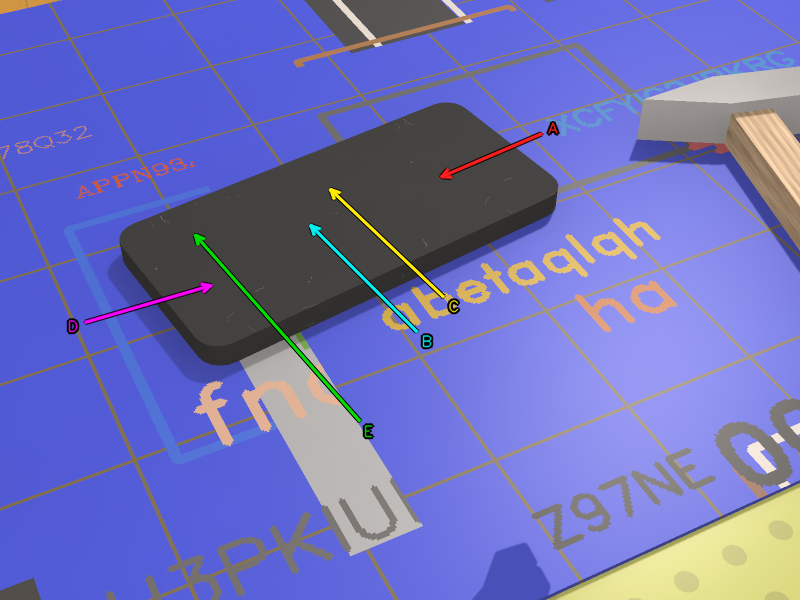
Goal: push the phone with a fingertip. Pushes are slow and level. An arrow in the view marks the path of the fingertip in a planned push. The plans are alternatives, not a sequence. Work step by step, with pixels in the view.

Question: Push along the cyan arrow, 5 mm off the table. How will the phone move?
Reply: Center of mass: (345, 219)
Path: (416, 331) to (311, 225)
Looking along the push, its line passes 13 mm left of the center of mass.
Pushing on the left turns it clockwise.
Answer: It slides, and turns clockwise by about 25° (seen from above).

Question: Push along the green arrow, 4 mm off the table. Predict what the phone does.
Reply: Center of mass: (345, 219)
Path: (359, 420) to (195, 235)
Looking along the push, its line passes 52 mm left of the center of mass.
Pushing on the left turns it clockwise.
Answer: It slides, and turns clockwise by about 40° (seen from above).
